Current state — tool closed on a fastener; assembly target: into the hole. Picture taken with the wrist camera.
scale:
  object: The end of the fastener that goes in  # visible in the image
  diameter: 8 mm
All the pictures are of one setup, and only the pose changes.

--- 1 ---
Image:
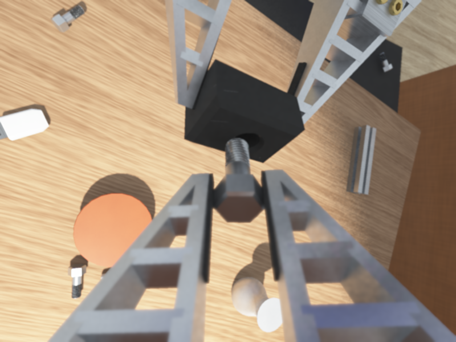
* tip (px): (236, 147)

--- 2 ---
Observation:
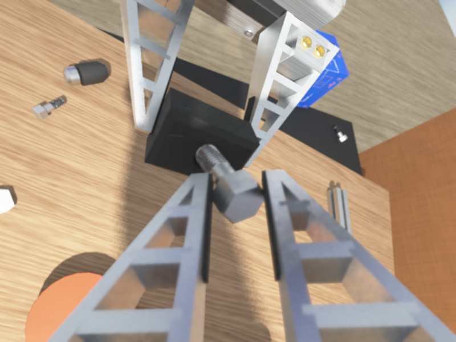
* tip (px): (206, 154)

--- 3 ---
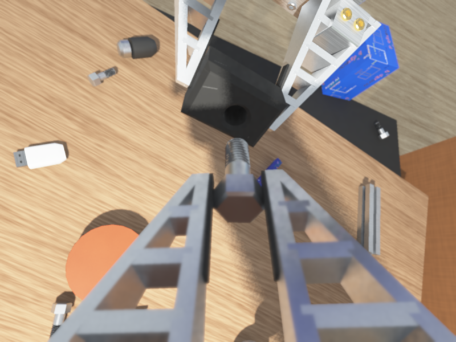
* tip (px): (236, 147)

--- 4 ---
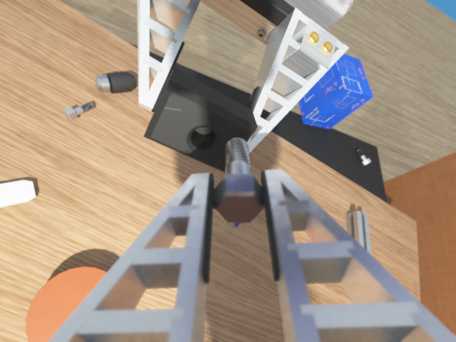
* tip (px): (236, 147)

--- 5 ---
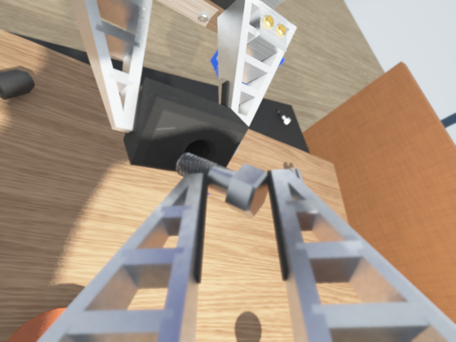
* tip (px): (183, 163)

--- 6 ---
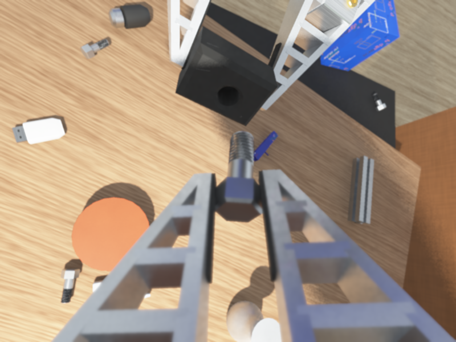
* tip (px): (242, 139)

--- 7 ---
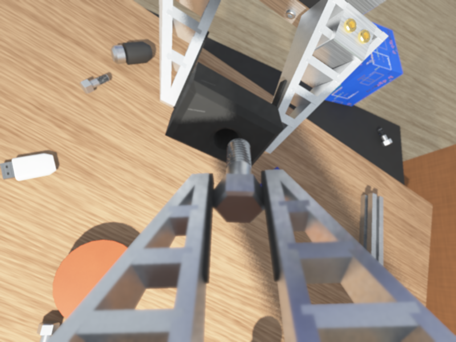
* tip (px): (238, 147)

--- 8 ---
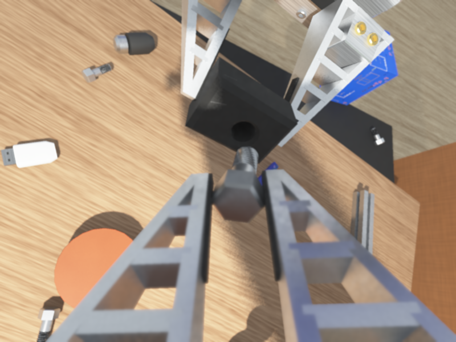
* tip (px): (247, 156)
